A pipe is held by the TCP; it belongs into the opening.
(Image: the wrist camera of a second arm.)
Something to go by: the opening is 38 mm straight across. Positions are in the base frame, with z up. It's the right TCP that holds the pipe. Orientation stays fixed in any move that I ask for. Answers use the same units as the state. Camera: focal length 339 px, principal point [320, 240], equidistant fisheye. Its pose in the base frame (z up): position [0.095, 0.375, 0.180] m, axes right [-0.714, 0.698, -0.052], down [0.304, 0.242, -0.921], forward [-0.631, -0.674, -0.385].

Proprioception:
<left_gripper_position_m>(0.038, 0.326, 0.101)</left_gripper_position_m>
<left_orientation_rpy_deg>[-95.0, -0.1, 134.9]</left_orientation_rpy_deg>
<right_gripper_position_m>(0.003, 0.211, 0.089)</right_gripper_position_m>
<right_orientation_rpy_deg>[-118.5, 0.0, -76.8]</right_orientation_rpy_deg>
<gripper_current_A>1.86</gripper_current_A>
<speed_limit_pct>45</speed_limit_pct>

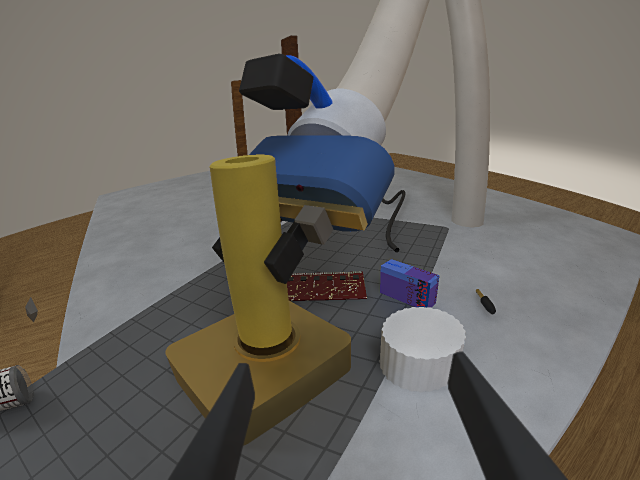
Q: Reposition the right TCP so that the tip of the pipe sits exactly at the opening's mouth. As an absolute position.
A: (0.003, 0.211, 0.084)
